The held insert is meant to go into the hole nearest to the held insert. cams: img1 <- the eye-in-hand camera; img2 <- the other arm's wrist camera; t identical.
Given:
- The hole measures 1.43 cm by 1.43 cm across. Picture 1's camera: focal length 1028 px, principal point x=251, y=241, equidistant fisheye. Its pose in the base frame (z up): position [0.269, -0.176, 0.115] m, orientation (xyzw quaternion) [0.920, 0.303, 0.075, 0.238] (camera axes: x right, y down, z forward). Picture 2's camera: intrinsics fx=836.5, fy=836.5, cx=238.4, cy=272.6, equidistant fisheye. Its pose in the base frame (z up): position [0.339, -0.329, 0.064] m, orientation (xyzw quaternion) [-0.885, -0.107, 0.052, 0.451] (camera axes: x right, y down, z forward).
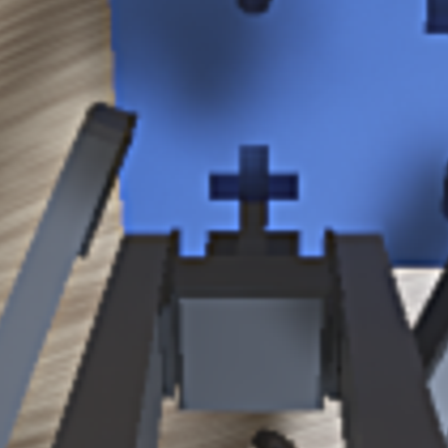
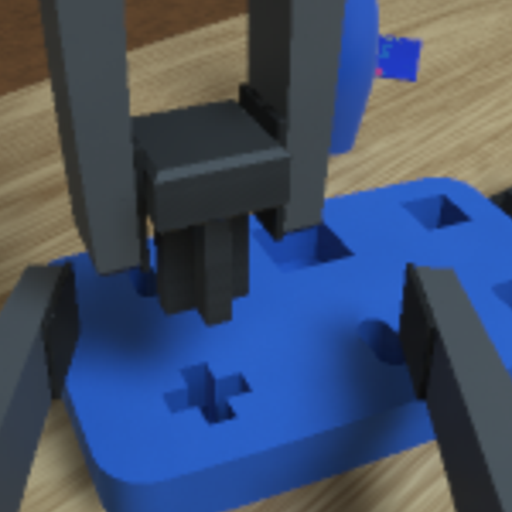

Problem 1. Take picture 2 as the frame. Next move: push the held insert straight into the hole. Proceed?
Yes. It's lined up and straight, so guide it straight in.
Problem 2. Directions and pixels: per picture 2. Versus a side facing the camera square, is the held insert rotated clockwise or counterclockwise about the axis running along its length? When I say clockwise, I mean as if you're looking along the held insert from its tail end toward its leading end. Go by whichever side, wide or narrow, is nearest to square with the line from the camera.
counterclockwise
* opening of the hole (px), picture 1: x=253, y=186
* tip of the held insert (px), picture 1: x=253, y=242
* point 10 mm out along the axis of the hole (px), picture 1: x=253, y=215
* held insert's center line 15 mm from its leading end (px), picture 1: x=252, y=299
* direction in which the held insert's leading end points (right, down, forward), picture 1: [0.01, -0.48, 0.87]
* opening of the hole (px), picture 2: x=206, y=392
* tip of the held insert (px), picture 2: x=203, y=298
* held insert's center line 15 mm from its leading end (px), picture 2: x=201, y=214
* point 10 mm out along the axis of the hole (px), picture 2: x=205, y=347
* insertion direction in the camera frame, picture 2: [0.00, 0.81, 0.59]
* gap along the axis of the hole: 19 mm
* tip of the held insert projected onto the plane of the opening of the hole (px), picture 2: x=206, y=390
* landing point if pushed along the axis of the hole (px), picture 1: x=253, y=183
